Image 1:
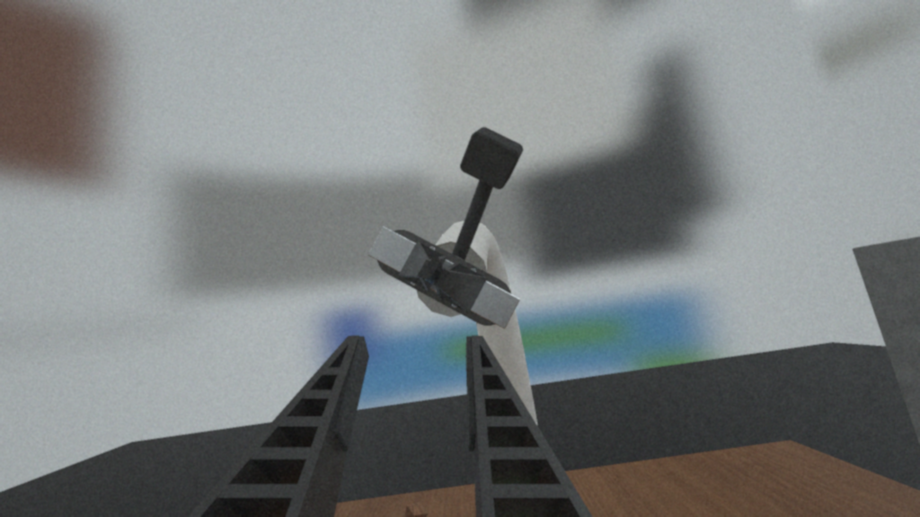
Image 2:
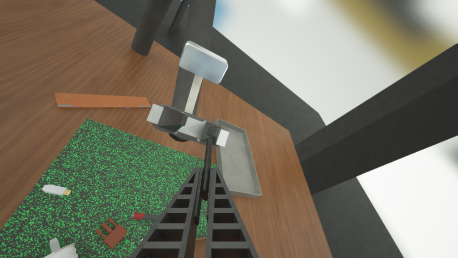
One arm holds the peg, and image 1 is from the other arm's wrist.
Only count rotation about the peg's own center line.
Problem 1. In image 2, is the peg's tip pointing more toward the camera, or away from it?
Away
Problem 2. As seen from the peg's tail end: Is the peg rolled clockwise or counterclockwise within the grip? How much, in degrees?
0.0°
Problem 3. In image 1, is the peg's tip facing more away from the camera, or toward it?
Toward
